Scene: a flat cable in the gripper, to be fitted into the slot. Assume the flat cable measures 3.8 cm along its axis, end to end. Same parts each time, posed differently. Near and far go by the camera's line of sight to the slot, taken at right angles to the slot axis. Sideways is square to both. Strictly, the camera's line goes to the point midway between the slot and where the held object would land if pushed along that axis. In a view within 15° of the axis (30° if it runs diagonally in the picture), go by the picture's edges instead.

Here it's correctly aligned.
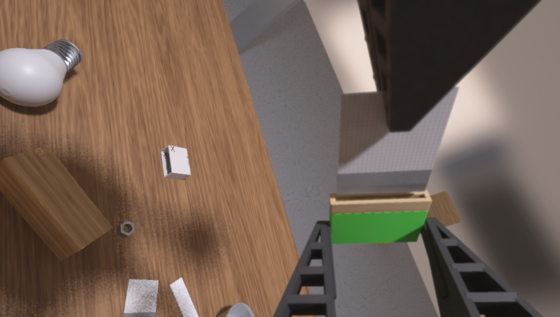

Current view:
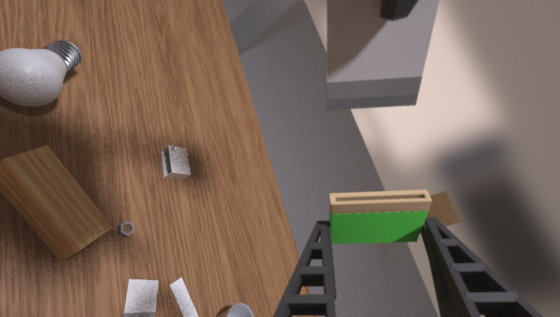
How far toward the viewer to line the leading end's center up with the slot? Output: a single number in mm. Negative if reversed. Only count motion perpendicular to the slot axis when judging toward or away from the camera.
16.2
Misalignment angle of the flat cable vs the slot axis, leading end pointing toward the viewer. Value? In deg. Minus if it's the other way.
1
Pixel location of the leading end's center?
(370, 107)
